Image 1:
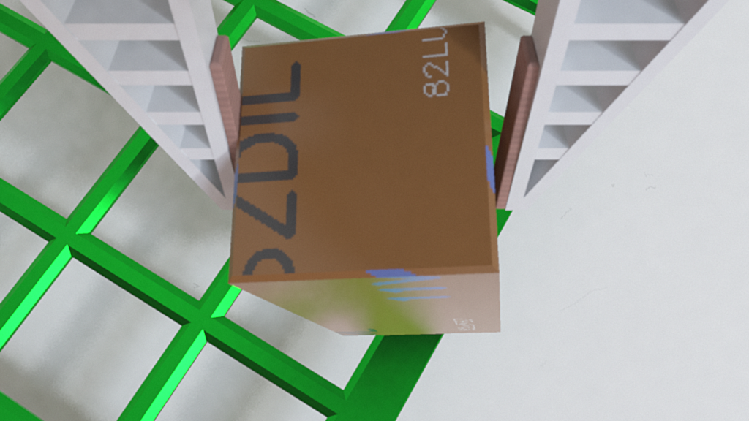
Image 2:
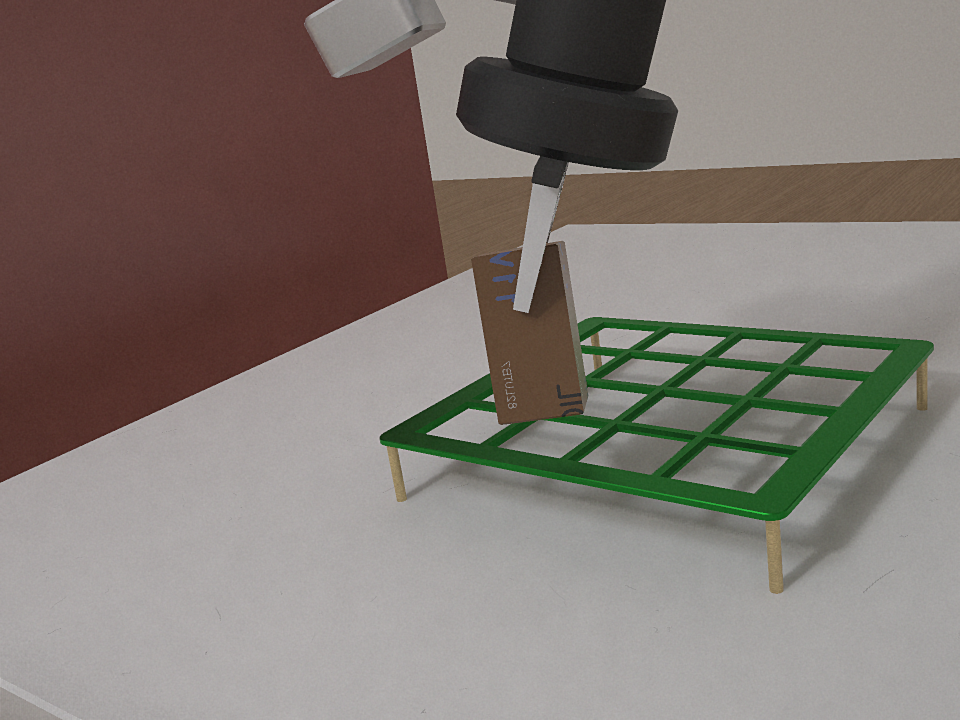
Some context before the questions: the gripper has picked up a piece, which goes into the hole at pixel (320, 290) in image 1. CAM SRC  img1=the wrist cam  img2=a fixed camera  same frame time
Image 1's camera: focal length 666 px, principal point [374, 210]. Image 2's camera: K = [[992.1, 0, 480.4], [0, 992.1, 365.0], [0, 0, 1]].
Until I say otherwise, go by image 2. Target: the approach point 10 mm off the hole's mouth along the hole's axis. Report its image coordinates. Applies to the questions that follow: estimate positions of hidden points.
[545, 412]

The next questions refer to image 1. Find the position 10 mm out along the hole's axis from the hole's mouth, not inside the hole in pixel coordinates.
[316, 281]

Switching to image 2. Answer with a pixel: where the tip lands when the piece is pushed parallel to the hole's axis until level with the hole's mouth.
[551, 455]

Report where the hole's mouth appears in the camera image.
[548, 433]

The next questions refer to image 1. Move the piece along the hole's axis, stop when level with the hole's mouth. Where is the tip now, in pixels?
[414, 278]

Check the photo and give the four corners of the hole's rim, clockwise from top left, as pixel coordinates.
[299, 200], [415, 266], [343, 389], [222, 314]

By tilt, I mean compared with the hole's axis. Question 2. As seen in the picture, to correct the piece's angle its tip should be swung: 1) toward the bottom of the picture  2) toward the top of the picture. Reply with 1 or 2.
1

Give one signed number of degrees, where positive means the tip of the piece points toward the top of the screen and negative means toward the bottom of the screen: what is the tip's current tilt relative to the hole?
2.7

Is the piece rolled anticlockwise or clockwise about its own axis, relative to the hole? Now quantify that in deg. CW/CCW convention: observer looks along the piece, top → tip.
anticlockwise, 30.7 deg

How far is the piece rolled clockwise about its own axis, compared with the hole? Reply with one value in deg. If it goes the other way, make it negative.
-30.7

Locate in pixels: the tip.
[419, 257]

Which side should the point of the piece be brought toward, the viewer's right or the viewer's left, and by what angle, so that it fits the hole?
The viewer's left, 10.4°

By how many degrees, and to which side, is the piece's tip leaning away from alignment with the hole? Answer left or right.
10.4 degrees, right

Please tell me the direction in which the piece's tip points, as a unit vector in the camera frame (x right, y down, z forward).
[0.18, 0.28, 0.94]

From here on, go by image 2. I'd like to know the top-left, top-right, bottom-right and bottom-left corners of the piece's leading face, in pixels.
[511, 408], [586, 398], [582, 414], [501, 425]

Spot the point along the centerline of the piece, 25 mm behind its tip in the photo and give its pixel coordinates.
[535, 352]

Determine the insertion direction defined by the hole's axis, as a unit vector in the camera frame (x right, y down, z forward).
[0.14, 0.94, 0.32]

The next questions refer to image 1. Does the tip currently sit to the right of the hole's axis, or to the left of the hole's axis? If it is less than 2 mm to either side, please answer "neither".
right

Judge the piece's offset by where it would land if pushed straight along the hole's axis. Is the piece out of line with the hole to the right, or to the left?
right

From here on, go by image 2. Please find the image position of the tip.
[545, 411]

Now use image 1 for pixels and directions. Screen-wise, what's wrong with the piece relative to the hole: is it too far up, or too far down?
It's too far up on the screen.

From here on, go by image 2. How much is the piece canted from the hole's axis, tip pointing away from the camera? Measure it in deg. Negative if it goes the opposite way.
-10.7
